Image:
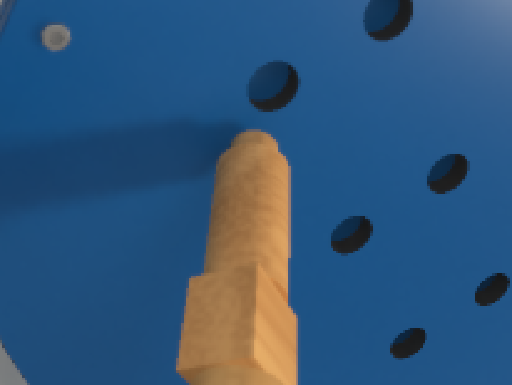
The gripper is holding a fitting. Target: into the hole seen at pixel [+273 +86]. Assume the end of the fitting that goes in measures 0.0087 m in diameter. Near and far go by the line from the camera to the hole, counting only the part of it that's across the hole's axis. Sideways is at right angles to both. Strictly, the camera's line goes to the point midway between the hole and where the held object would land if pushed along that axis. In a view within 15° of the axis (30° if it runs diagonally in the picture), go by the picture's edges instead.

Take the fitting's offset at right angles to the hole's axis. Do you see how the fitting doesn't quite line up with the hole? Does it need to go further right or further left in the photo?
It needs to go further right.
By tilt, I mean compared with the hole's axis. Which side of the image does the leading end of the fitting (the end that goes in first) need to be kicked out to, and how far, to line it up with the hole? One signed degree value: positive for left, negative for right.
25°
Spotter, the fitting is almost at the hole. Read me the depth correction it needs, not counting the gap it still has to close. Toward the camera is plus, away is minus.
+6.3 mm
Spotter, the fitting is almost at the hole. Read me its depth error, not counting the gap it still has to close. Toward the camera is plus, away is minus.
-6.3 mm
